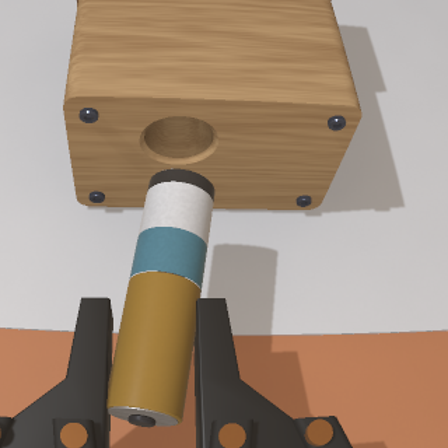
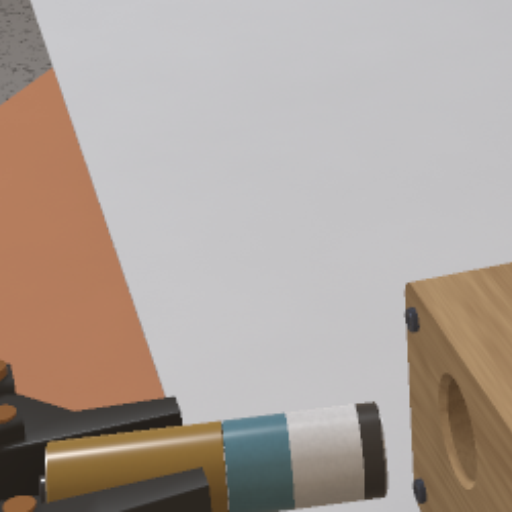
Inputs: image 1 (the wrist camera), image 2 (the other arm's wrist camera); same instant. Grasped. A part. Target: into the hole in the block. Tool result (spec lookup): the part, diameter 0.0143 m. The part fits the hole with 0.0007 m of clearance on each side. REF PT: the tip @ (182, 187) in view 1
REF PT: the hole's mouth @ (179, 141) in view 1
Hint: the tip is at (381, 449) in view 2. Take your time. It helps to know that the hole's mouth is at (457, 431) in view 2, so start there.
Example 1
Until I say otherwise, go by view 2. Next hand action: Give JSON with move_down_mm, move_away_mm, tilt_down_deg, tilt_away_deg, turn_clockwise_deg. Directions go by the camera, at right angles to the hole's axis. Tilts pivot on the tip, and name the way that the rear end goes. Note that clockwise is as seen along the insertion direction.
{"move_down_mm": -0.2, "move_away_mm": 0.4, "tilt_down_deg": 5, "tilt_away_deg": -8, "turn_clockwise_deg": 0}
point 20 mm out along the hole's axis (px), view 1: (180, 217)
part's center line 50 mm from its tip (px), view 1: (142, 417)
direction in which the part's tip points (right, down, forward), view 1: [0.15, -0.83, 0.53]
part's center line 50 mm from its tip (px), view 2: (49, 491)
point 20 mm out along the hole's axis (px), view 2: (333, 458)
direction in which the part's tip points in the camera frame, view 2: [0.98, -0.08, 0.16]
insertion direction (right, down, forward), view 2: [0.94, -0.13, 0.31]
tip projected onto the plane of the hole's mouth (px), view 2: (458, 432)
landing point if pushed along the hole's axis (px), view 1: (181, 141)
